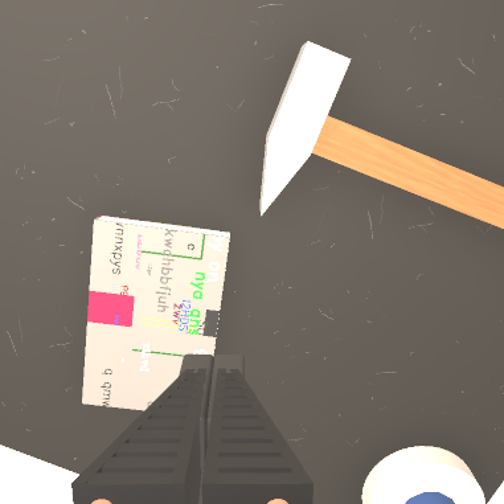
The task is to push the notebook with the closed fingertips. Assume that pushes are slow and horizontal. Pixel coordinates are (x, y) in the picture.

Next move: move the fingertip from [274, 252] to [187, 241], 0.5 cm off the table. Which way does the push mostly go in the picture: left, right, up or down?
left

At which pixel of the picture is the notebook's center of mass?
[154, 319]

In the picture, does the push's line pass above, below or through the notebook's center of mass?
Above it

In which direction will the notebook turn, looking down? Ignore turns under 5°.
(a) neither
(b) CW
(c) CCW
c
